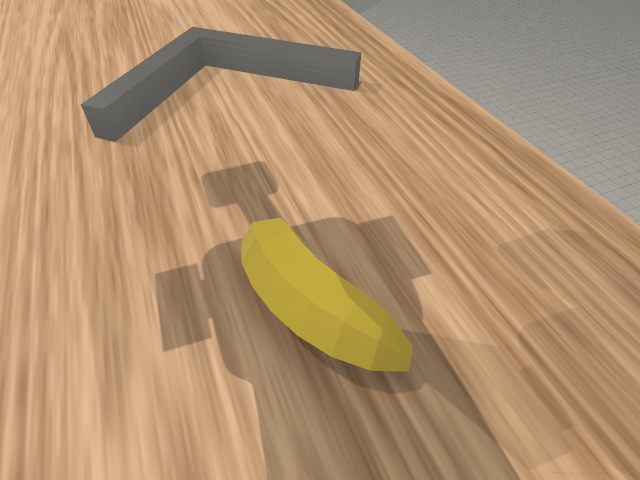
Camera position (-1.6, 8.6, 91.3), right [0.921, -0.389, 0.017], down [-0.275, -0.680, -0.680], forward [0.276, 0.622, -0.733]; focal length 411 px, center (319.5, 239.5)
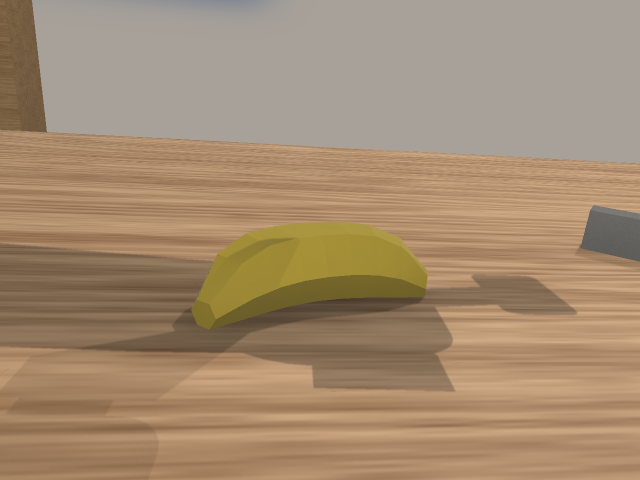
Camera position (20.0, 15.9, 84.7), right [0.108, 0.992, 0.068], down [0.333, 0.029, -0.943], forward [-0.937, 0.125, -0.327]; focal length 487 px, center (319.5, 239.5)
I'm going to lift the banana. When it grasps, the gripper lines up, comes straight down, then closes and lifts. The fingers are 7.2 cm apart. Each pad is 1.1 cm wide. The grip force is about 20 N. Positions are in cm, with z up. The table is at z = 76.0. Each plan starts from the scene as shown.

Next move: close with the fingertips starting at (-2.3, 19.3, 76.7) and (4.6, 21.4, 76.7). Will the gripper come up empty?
No.

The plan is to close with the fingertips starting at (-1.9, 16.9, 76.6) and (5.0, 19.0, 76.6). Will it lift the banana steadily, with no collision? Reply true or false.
true
